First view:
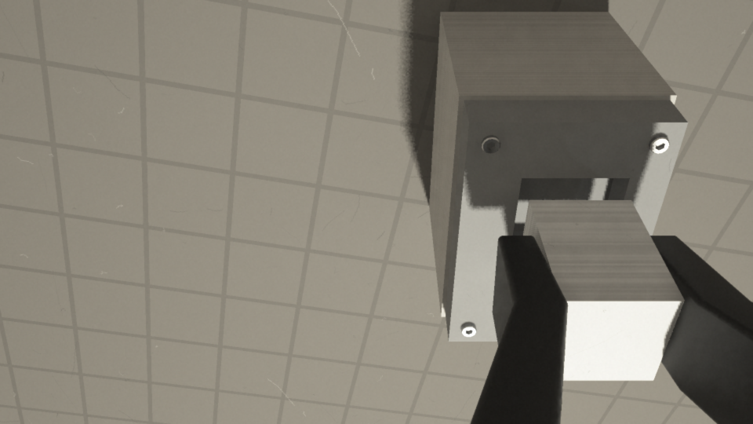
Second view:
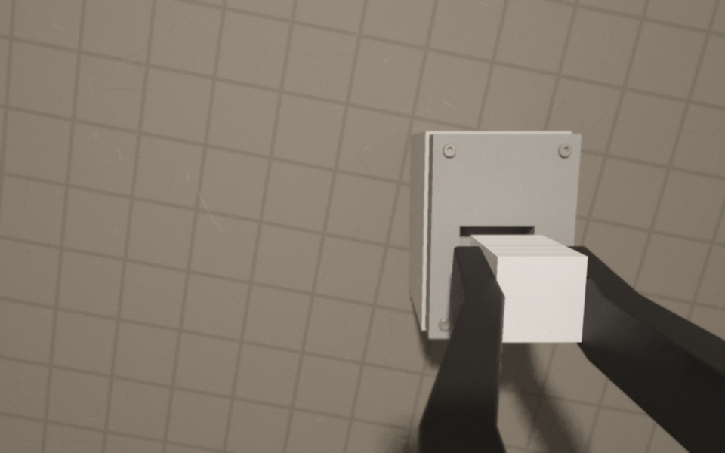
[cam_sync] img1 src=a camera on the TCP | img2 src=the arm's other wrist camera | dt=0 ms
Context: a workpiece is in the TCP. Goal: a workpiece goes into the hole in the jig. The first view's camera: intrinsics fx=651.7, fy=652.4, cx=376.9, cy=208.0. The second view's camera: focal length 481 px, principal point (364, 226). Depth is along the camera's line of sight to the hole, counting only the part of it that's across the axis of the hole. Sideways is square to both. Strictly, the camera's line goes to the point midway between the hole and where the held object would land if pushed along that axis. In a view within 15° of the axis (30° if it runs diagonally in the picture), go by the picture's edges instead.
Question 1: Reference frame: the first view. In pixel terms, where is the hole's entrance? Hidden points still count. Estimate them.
(566, 221)
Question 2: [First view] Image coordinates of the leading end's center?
(570, 239)
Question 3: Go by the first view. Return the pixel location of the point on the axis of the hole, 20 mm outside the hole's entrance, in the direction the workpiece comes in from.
(586, 273)
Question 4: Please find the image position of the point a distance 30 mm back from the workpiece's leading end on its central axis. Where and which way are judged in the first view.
(605, 330)
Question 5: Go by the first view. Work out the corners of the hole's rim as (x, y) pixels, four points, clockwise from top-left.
(521, 178), (629, 178), (607, 260), (508, 260)
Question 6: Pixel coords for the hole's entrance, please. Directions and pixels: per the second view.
(495, 262)
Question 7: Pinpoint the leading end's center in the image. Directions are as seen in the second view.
(504, 270)
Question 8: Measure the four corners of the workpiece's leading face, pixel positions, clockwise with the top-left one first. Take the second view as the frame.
(470, 235), (542, 235), (538, 304), (468, 304)
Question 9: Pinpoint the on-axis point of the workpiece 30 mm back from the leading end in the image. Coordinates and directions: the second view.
(536, 296)
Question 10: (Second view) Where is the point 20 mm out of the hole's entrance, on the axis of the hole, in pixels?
(512, 277)
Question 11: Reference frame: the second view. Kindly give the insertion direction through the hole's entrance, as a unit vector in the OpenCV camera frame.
[0.00, -0.16, 0.99]
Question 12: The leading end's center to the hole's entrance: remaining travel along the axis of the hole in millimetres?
8.3 mm
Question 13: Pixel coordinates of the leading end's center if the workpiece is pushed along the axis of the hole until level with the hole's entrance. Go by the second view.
(498, 264)
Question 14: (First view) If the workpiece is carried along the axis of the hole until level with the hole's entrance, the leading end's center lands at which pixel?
(563, 219)
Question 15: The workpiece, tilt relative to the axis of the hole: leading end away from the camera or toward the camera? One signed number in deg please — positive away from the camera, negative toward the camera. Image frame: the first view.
0
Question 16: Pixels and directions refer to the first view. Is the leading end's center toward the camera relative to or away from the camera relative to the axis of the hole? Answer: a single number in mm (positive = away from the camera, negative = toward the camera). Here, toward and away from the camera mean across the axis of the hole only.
-1.0
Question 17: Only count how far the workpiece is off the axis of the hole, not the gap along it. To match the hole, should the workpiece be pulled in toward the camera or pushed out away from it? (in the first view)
Pushed out
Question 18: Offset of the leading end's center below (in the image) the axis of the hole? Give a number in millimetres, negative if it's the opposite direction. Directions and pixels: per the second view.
0.7
